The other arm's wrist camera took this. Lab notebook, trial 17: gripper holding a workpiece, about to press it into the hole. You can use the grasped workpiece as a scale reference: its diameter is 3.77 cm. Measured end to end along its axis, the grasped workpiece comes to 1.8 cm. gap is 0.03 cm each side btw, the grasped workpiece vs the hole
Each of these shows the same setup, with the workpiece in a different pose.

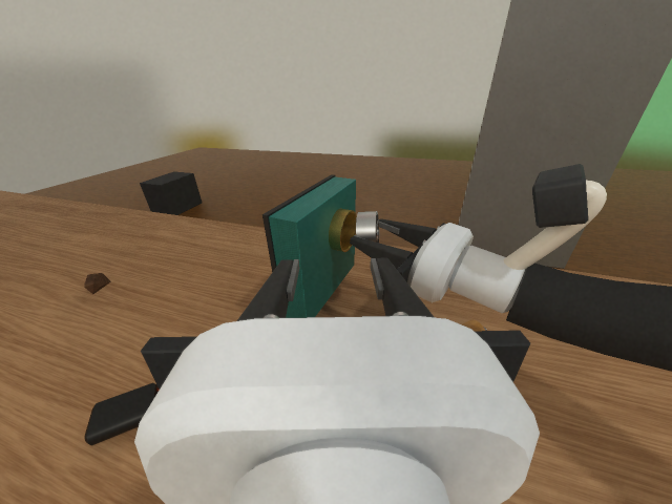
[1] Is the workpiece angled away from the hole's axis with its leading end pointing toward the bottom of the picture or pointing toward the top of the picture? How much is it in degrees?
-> down, 13°
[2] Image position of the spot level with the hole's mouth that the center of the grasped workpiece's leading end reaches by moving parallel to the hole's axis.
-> [349, 229]

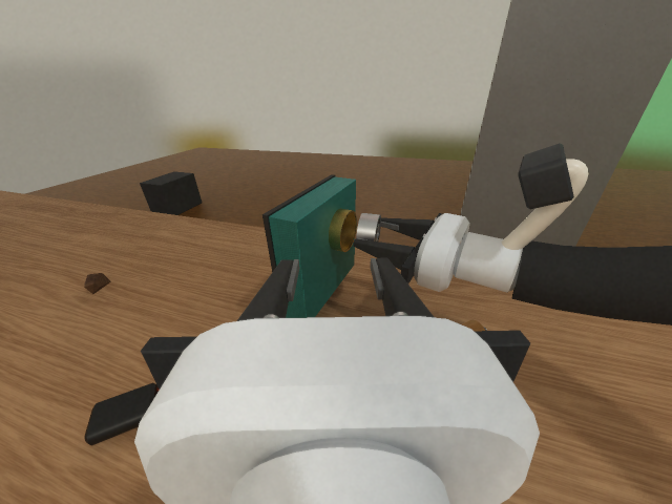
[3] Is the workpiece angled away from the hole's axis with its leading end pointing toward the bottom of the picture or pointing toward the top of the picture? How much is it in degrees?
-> down, 4°
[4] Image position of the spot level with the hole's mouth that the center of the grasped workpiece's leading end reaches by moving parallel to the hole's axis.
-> [353, 229]

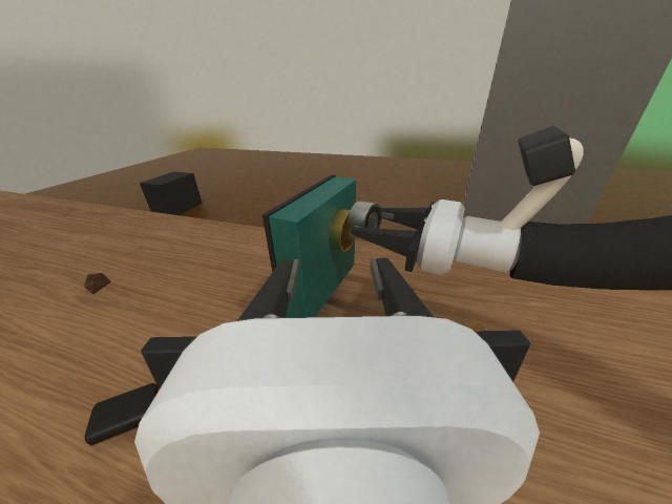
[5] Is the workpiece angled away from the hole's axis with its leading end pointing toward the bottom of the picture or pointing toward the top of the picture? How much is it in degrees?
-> up, 1°
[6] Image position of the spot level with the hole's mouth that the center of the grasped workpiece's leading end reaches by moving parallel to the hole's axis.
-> [354, 218]

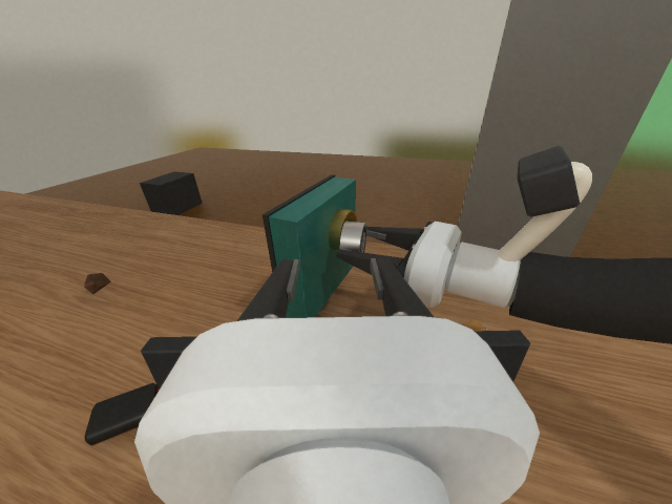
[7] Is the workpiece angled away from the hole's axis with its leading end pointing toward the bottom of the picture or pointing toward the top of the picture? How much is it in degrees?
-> down, 6°
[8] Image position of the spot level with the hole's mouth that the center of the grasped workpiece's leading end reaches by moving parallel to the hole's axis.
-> [341, 240]

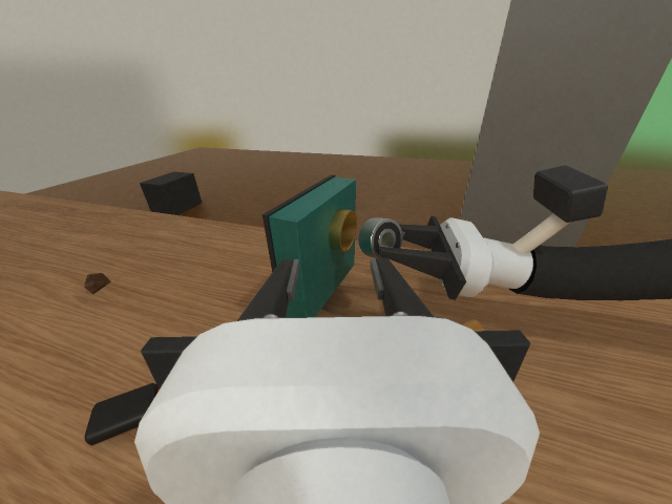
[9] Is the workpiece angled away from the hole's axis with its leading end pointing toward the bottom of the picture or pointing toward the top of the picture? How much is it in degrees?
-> down, 1°
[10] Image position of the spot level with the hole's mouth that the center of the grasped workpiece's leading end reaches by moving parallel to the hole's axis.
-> [346, 231]

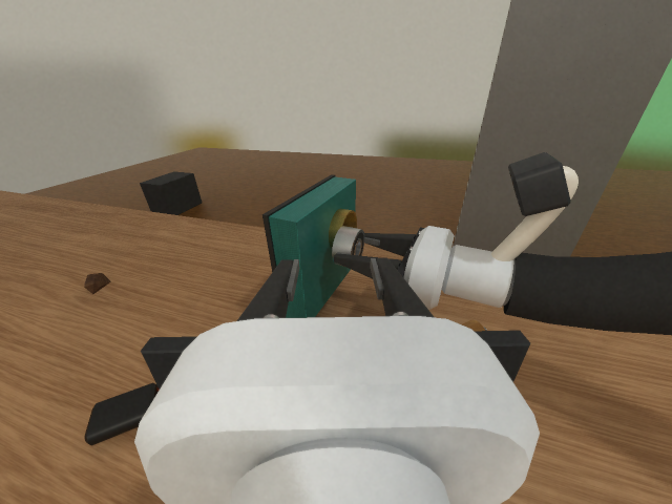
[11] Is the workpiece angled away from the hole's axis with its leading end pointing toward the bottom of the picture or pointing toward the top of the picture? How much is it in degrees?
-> 0°
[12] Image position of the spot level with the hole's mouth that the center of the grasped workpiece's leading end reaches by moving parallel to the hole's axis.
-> [339, 245]

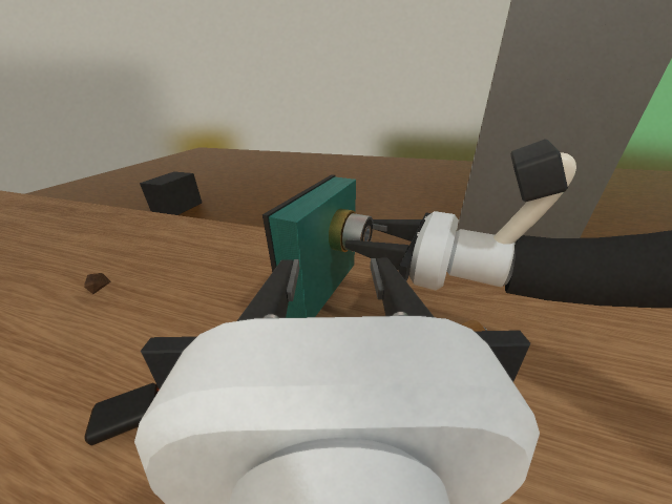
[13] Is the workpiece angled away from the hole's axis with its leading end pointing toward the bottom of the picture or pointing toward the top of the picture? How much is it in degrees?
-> 0°
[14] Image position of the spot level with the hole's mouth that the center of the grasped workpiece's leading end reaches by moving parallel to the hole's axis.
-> [349, 231]
